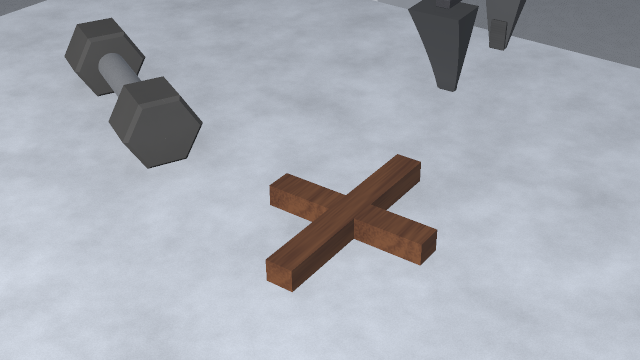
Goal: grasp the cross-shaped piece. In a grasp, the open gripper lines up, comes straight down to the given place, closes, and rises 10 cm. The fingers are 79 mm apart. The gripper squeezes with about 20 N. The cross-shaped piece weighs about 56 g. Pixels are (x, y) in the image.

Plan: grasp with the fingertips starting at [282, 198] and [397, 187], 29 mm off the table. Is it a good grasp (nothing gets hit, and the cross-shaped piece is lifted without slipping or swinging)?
No.
